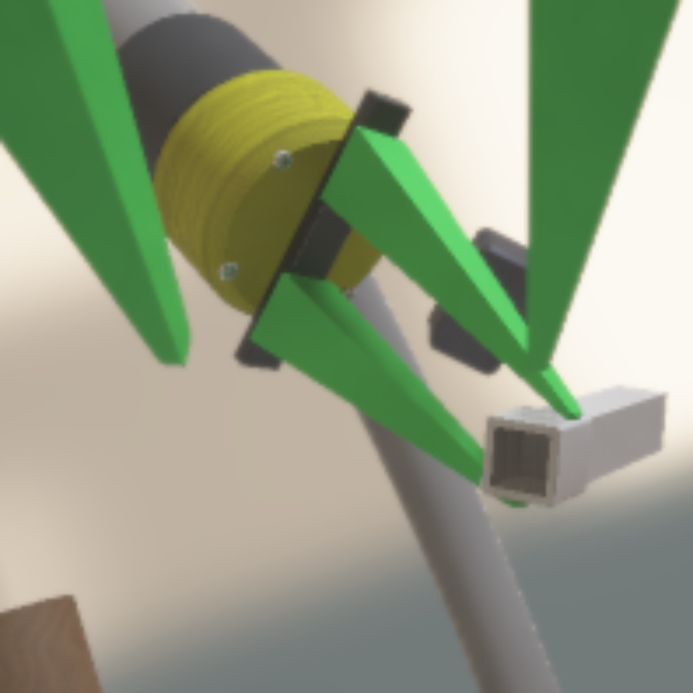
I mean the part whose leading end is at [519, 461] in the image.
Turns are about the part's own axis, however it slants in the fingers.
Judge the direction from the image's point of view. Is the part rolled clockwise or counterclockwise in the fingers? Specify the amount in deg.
Counterclockwise, 26.4 degrees
